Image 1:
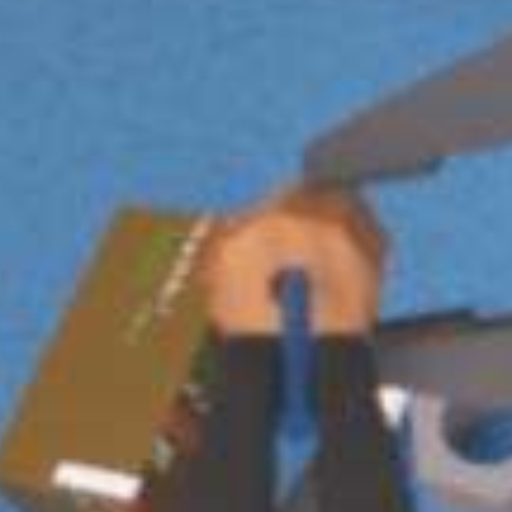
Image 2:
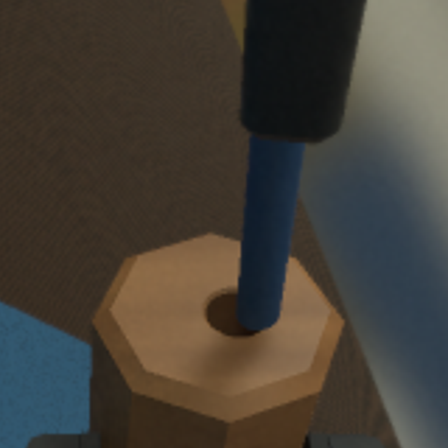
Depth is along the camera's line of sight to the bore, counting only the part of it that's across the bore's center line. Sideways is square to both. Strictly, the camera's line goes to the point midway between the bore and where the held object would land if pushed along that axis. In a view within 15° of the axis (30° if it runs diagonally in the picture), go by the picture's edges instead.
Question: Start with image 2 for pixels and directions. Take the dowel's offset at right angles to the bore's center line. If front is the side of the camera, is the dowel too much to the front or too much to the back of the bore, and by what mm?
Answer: Too much to the front, 1 mm.
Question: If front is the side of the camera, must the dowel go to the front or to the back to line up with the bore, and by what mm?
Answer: To the back, 1 mm.
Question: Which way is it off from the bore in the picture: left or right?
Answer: Right
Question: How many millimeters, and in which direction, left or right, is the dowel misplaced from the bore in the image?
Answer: 2 mm, right
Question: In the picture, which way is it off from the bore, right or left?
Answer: right
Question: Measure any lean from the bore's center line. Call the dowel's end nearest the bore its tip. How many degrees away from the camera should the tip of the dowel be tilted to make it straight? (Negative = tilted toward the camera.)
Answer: -8°
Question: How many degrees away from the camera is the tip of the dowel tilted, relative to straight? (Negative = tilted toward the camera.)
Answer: 8°
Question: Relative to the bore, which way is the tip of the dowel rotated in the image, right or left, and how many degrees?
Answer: Right, 4 degrees
